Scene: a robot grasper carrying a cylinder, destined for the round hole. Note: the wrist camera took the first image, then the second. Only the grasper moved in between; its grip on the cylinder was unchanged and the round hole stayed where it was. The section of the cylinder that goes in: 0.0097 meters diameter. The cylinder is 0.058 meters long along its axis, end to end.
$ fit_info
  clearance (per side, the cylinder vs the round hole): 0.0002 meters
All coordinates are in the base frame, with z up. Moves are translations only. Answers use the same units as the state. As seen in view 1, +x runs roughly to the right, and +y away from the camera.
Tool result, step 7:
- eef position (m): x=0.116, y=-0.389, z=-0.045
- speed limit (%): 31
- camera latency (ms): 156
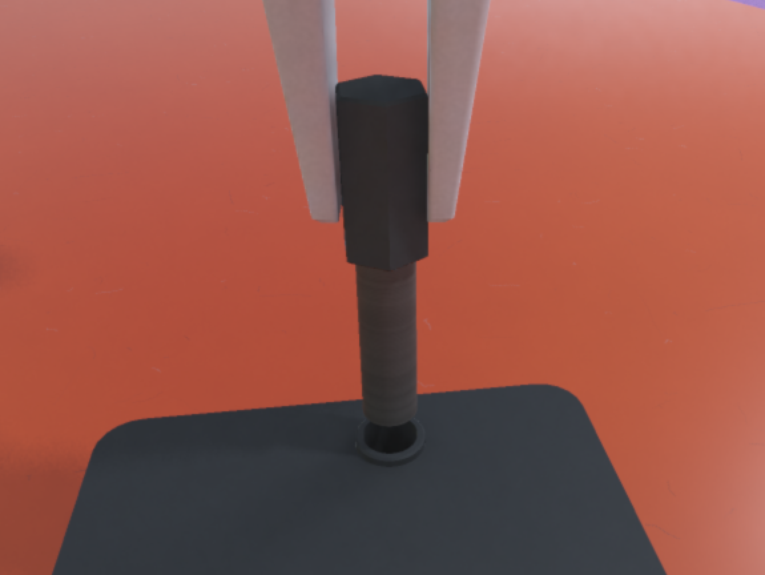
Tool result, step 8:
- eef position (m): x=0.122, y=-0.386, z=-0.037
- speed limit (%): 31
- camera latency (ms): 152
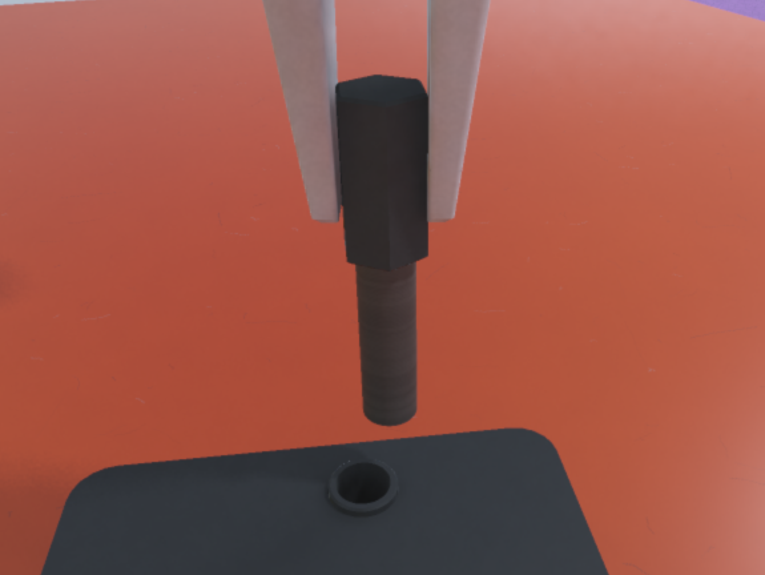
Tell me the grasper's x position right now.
0.122 m

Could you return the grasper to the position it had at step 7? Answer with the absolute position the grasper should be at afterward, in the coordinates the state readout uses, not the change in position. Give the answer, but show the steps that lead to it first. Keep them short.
Now at x=0.122, y=-0.386, z=-0.037
Move by x=-0.006, y=-0.003, z=-0.008
x: 0.122 - 0.006 = 0.116
y: -0.386 - 0.003 = -0.389
z: -0.037 - 0.008 = -0.045
=> x=0.116, y=-0.389, z=-0.045
